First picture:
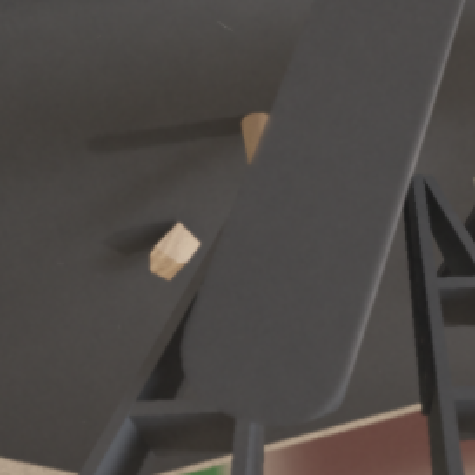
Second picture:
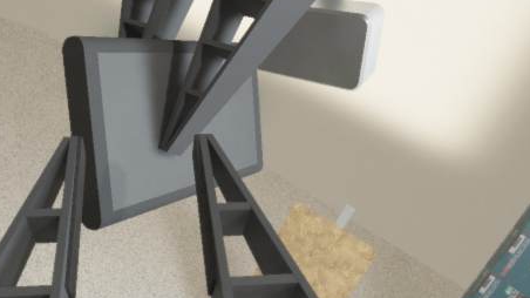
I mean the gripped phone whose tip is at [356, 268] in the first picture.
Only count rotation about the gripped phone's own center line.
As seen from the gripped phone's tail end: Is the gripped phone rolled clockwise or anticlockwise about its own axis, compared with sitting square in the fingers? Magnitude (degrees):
19° clockwise
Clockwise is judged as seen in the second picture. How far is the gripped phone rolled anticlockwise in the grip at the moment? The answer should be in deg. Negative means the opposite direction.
19
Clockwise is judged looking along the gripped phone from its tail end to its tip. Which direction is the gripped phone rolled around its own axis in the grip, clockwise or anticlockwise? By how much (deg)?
19° clockwise
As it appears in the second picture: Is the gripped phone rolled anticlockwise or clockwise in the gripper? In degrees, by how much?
19° anticlockwise
